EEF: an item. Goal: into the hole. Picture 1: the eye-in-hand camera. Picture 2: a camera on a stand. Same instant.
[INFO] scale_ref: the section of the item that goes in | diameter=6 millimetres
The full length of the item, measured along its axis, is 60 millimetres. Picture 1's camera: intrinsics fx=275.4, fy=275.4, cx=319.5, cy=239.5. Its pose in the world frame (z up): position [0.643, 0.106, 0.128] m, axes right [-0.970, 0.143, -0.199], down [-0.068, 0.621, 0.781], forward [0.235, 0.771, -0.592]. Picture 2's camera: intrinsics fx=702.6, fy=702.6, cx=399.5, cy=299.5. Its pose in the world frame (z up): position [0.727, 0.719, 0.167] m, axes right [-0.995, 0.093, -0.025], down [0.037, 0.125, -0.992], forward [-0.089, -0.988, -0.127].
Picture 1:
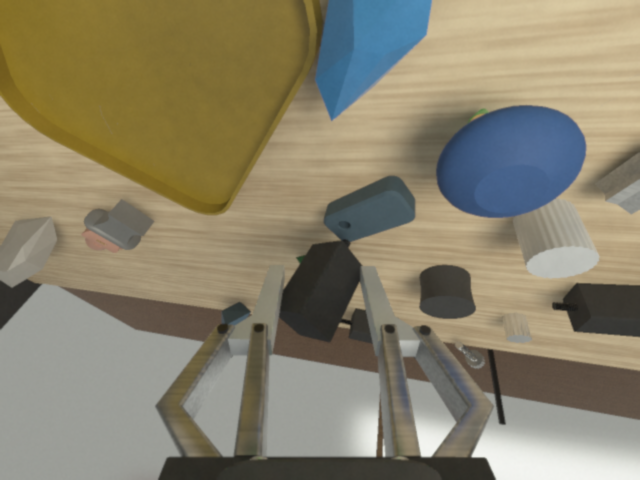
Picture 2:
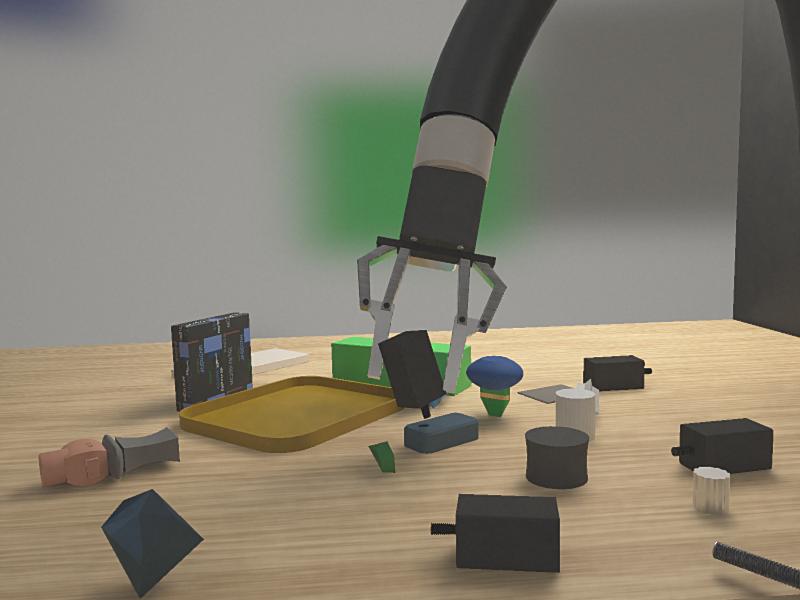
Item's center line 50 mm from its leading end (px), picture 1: (309, 309)
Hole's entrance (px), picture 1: (344, 225)
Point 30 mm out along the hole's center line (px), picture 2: (422, 384)
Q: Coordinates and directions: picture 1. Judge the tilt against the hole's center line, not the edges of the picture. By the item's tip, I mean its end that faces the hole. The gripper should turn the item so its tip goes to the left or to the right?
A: So the tip goes to the left.
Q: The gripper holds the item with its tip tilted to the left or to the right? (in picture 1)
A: The tip is tilted to the right.
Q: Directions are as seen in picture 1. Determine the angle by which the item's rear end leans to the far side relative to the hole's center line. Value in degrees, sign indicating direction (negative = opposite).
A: 1.9
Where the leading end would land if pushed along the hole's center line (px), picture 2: (427, 427)
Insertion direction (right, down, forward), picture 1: [0.20, -0.78, 0.59]
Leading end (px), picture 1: (346, 241)
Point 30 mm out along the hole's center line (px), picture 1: (336, 265)
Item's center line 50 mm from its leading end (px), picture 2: (406, 350)
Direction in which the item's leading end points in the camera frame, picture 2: [0.30, 0.95, 0.13]
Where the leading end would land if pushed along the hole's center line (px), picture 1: (348, 232)
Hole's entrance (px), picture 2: (423, 425)
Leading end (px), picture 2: (427, 417)
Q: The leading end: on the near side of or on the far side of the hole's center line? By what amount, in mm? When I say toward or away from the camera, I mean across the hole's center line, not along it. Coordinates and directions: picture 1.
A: Far side, 6.1 mm
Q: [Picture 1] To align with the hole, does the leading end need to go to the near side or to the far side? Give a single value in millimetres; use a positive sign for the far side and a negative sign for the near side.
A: -6.1
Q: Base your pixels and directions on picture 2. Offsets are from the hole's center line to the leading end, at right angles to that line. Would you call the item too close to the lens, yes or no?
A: Yes
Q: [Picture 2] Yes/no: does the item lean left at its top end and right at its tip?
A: yes
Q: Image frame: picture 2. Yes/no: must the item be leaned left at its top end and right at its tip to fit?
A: no
